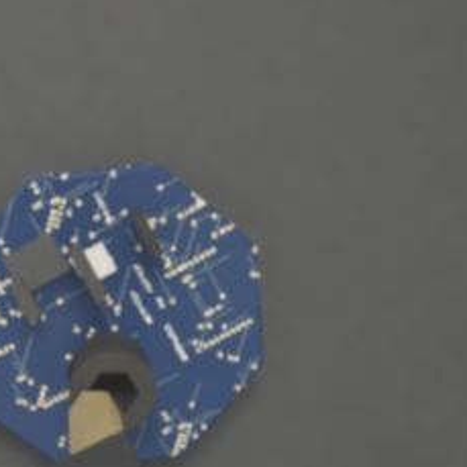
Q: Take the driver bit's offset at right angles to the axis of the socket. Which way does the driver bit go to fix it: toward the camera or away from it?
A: Toward the camera, 1.8 mm.
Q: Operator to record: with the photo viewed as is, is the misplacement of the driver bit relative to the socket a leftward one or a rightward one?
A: Leftward
